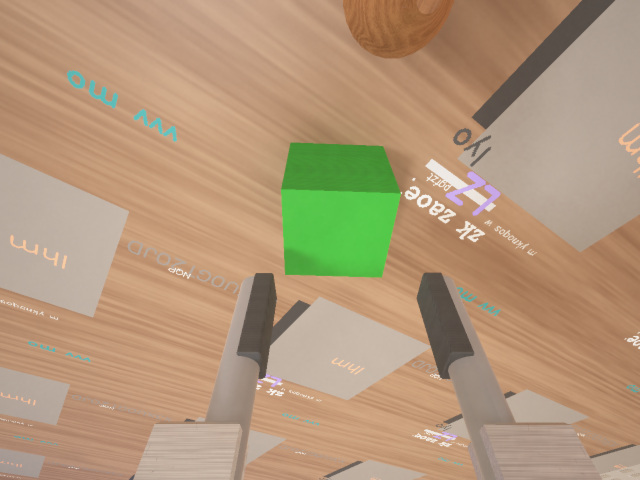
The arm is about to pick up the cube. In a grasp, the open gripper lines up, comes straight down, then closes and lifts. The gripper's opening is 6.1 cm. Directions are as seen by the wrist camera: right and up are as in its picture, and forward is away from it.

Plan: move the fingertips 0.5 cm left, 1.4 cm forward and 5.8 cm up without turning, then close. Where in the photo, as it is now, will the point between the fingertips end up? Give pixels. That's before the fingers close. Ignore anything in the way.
(334, 158)

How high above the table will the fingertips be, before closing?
2.0 cm

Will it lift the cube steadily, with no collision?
Yes.
